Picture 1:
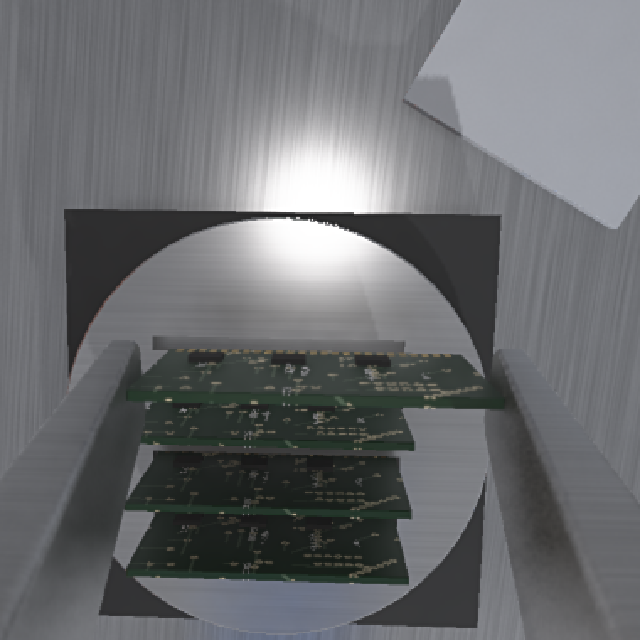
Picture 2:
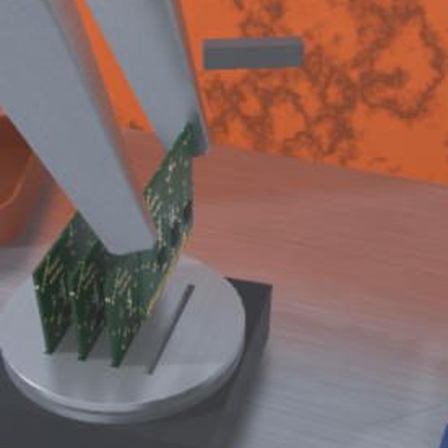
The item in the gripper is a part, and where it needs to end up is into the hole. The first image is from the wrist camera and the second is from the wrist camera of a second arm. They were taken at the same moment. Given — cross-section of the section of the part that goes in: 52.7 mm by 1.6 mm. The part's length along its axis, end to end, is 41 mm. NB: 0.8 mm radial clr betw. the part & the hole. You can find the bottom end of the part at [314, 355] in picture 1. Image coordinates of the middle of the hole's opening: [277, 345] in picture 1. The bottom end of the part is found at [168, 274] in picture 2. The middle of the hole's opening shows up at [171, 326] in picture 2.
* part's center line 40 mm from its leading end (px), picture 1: [313, 398]
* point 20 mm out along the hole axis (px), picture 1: [273, 360]
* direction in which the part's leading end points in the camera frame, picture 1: [0.05, -0.18, 0.98]
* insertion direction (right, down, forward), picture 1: [0.05, -0.18, 0.98]
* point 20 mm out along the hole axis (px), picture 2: [169, 283]
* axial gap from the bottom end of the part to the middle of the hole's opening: 3.0 cm
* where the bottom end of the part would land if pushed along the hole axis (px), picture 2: [171, 341]
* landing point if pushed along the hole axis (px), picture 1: [315, 333]

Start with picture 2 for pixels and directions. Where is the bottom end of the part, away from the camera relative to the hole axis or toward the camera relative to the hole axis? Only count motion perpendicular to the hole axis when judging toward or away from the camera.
toward

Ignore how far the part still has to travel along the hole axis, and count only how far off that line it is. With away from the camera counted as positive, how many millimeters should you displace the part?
8 mm
